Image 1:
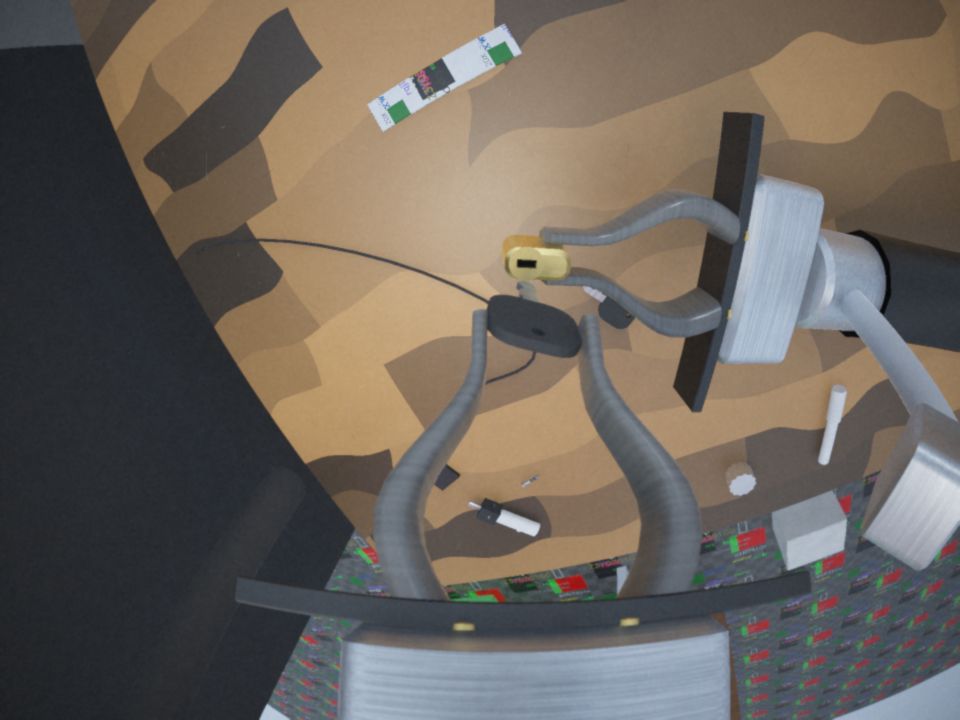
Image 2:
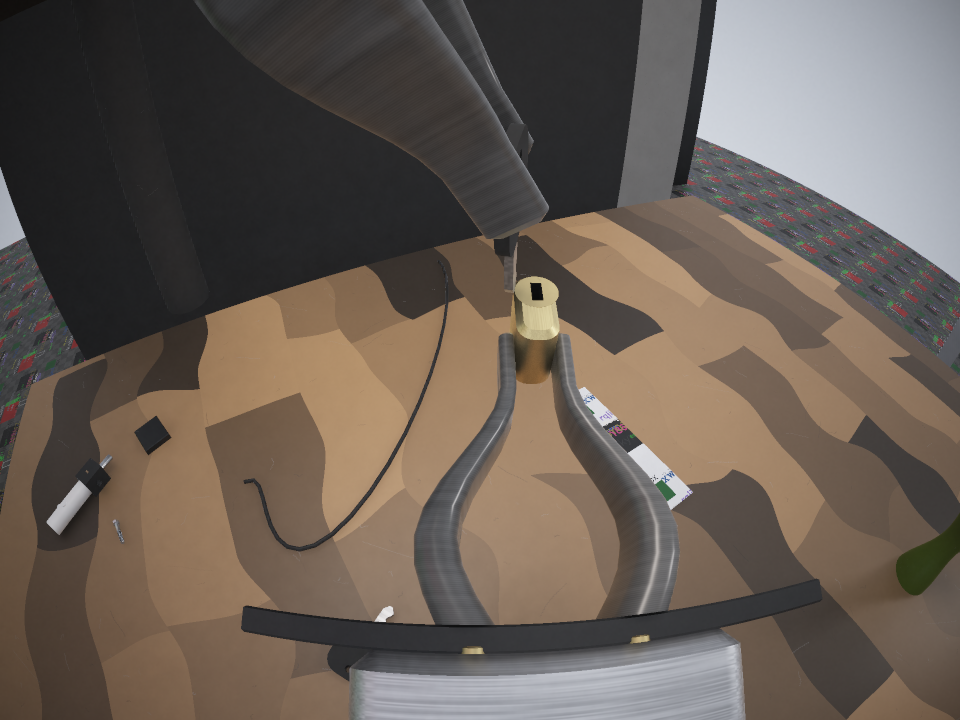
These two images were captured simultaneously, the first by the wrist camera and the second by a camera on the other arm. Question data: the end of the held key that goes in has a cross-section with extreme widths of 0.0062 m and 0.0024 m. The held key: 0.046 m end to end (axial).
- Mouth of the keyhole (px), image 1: (526, 263)
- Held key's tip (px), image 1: (524, 284)
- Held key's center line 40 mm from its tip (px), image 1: (536, 336)
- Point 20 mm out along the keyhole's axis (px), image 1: (532, 282)
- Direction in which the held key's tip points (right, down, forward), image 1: [0.01, -0.51, 0.86]
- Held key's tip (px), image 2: (510, 290)
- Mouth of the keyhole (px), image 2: (536, 291)
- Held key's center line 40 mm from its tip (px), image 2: (512, 158)
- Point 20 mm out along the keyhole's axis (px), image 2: (544, 233)
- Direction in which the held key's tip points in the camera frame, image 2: [0.03, 0.62, 0.78]
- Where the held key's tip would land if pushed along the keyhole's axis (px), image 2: (510, 290)
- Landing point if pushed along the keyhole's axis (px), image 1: (524, 283)
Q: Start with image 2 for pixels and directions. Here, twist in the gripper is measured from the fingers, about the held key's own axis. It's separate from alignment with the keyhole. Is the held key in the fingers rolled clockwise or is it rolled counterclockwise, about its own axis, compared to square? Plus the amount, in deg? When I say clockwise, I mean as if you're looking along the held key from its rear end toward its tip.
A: Clockwise, 13°
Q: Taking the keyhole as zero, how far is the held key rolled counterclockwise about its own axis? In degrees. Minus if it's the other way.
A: -13
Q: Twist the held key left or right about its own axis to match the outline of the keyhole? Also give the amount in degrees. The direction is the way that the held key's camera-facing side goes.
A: Right, 13°
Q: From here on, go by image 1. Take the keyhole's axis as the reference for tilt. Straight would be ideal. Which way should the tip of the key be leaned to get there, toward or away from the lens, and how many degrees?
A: Away from the lens, 2°
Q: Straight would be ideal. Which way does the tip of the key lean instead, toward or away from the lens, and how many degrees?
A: Toward the lens, 2°
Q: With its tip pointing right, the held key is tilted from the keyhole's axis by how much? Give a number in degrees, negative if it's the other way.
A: +1
